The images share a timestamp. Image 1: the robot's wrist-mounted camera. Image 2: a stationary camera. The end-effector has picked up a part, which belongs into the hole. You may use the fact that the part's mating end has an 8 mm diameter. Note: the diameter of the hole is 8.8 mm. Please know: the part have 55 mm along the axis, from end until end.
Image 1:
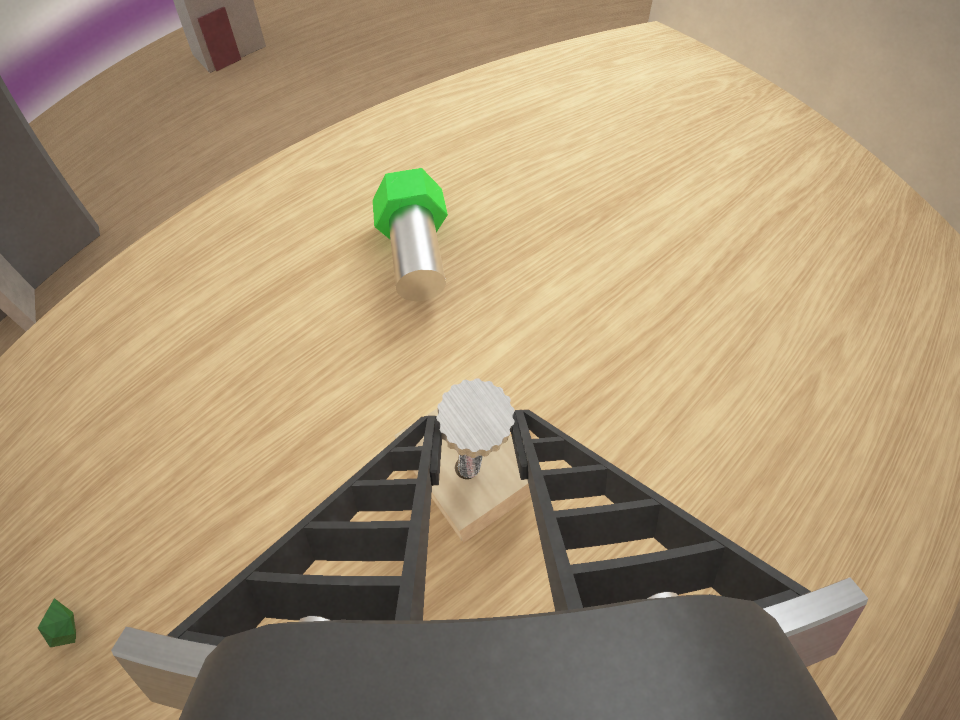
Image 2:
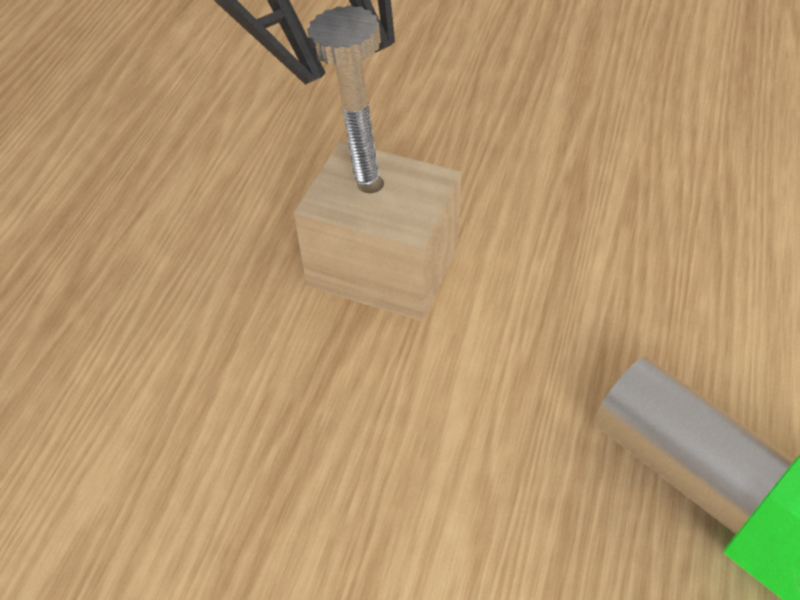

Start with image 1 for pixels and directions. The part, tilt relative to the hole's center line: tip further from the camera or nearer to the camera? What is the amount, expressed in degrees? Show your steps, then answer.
Tip at (468, 467)
50 mm back along its center line: (474, 421)
If it were straight, that would be at (464, 415)
The difference has a component of 7.0 px nearer to the camera
At about 3.64 px/mm, that's 7.0 / 3.64 = 1.9 mm
Its rear end leans asin(1.9 / 50) = 2° that way, so its tip points further from the camera
=> 2° further
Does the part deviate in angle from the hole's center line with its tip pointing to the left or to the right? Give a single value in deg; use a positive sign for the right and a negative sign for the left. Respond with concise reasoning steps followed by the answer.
Tip at (468, 467)
50 mm back along its center line: (474, 421)
If it were straight, that would be at (464, 415)
The difference has a component of 9.9 px to the right
At about 3.92 px/mm, that's 9.9 / 3.92 = 2.5 mm
Its rear end leans asin(2.5 / 50) = 3° that way, so its tip points to the left
=> -3
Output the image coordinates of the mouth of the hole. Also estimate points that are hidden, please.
(466, 467)
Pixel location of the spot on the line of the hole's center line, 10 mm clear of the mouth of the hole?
(466, 459)
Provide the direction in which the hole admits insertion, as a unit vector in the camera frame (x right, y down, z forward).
[0.00, 0.48, 0.88]
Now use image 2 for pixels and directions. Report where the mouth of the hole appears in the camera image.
(370, 183)
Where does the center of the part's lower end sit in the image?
(366, 176)
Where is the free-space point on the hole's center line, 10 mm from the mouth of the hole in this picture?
(369, 160)
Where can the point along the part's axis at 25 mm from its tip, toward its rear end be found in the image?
(356, 115)
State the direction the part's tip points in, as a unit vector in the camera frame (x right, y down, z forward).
[0.08, 0.60, 0.79]
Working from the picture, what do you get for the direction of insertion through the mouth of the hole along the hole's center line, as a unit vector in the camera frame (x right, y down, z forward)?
[0.02, 0.61, 0.79]
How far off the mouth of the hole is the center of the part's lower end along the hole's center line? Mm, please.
2.9 mm
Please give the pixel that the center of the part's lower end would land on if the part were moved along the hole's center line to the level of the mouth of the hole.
(367, 183)
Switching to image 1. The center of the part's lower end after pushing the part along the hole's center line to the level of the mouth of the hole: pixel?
(469, 469)
